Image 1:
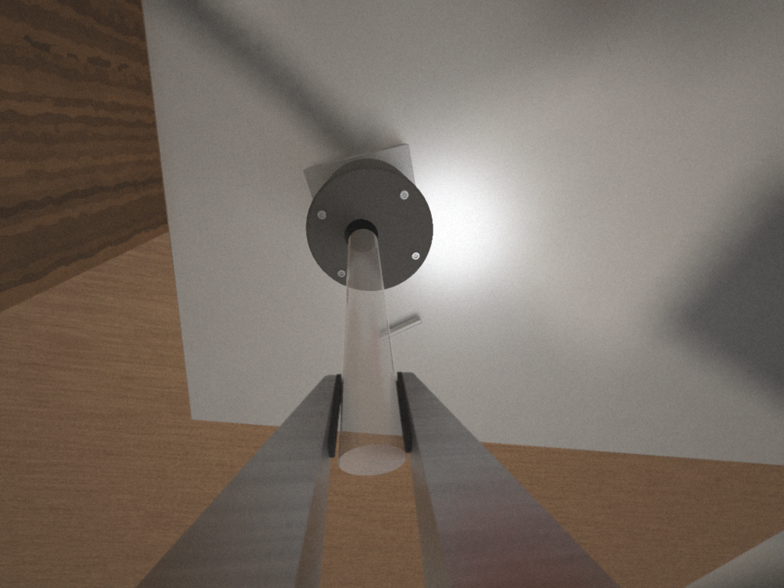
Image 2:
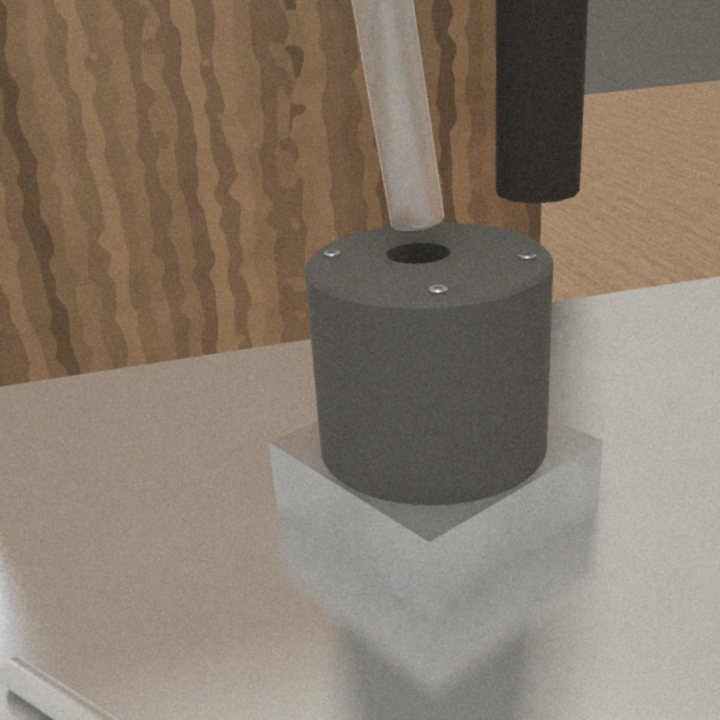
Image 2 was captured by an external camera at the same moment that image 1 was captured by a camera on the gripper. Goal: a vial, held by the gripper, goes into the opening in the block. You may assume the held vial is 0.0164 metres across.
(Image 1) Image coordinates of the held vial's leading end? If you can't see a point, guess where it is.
(363, 241)
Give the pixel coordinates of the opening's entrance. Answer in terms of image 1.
(361, 236)
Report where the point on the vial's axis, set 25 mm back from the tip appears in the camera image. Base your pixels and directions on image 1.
(364, 264)
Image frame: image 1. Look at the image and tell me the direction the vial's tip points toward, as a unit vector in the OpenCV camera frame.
[-0.10, -0.60, 0.79]
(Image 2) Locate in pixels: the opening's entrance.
(418, 253)
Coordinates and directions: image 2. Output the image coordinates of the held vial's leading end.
(417, 223)
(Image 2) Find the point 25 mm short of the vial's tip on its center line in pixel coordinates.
(405, 143)
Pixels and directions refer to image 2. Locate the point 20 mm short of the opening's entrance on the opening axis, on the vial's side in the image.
(416, 189)
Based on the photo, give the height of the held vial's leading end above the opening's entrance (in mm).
9.9 mm
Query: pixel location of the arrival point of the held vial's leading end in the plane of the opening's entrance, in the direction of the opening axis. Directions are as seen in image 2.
(418, 253)
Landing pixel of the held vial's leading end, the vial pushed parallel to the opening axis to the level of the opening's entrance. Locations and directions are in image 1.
(363, 236)
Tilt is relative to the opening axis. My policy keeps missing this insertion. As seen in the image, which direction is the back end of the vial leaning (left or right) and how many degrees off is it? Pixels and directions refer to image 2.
Left, 6.8 degrees
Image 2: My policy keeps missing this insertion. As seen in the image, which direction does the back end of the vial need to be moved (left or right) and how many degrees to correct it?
Right, 6.8 degrees
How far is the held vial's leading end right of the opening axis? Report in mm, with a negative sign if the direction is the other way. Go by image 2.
0.2
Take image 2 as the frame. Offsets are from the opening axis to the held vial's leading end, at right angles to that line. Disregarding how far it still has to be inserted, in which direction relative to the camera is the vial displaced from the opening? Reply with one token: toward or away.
toward
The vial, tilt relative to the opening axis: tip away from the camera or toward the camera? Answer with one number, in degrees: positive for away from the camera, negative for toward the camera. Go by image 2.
5.0
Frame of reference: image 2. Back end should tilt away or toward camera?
away
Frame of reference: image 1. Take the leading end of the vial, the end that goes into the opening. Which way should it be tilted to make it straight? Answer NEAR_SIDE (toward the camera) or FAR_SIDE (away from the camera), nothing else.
FAR_SIDE
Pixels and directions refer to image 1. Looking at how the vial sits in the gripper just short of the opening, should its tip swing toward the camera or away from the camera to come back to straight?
Its tip should swing 8.3° away from the camera.
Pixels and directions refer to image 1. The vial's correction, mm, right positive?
-1.0 mm
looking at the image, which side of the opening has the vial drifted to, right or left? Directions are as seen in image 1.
right
